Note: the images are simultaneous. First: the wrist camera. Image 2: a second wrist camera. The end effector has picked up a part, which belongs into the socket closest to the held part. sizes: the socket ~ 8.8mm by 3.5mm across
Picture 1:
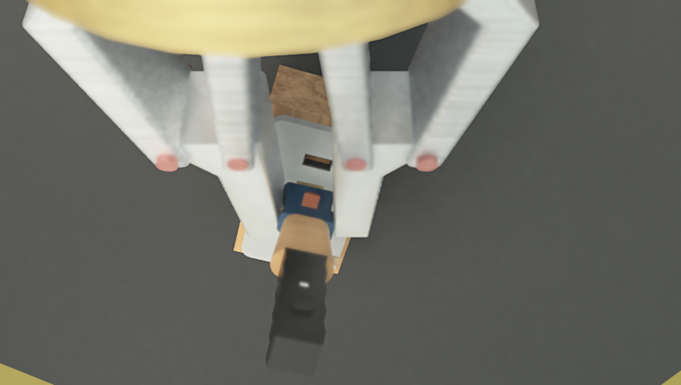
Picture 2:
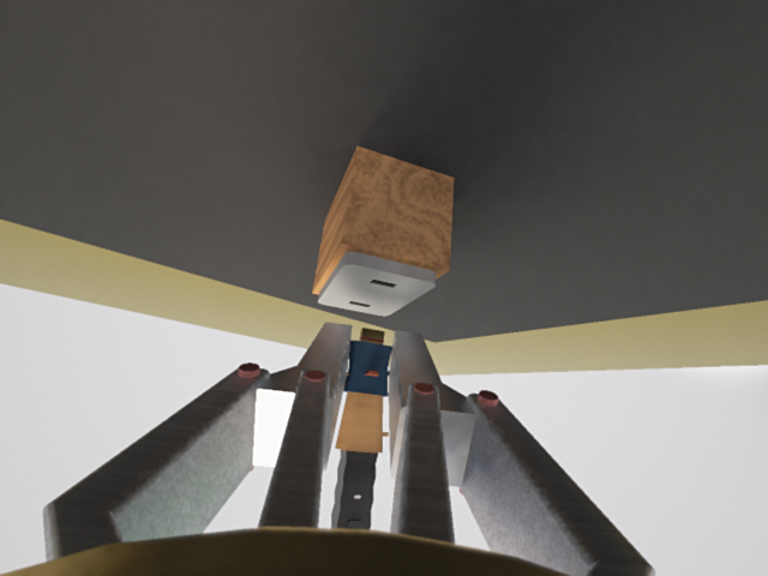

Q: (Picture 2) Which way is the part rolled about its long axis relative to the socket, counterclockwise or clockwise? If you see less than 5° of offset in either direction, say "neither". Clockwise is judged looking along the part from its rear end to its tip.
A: neither
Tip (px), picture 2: (372, 330)
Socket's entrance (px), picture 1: (317, 162)
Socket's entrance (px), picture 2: (383, 283)
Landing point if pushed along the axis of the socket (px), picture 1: (311, 160)
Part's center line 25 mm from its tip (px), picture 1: (305, 233)
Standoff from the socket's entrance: 18.5 mm

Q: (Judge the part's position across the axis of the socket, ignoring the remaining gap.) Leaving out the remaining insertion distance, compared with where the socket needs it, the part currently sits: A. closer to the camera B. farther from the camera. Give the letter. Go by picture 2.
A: A

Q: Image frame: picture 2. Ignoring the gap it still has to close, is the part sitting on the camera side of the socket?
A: Yes
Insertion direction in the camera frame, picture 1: [0.00, -0.50, 0.87]
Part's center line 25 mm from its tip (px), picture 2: (364, 402)
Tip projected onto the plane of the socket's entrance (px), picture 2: (378, 282)
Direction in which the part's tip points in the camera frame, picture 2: [0.10, -0.94, 0.33]
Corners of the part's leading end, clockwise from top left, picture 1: (297, 180), (322, 186), (320, 193), (295, 188)
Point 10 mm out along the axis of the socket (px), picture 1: (316, 176)
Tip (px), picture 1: (309, 187)
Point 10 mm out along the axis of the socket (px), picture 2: (380, 308)

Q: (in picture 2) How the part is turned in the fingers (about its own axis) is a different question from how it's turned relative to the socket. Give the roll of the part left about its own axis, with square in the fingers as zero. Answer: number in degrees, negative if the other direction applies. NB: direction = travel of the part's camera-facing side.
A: -14
